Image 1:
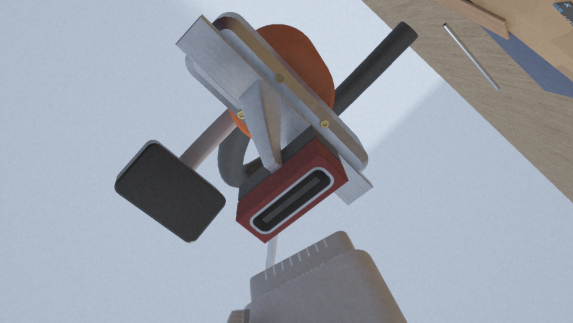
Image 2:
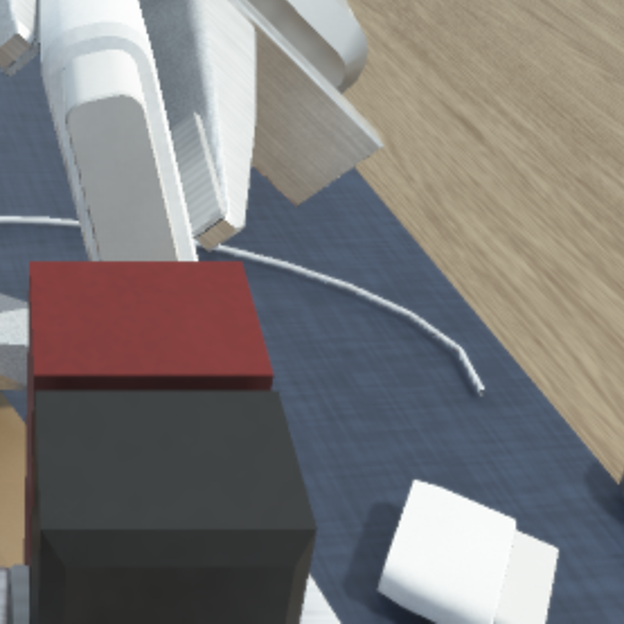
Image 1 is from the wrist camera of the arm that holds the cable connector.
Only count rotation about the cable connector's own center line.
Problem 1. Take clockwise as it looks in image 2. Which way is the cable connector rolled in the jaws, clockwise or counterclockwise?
Clockwise

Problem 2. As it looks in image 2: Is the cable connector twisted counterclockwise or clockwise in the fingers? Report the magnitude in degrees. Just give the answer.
30° clockwise

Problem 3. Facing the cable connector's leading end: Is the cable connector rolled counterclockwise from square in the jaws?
No

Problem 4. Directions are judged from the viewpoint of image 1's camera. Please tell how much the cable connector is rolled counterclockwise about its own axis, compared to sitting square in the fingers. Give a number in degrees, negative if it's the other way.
30
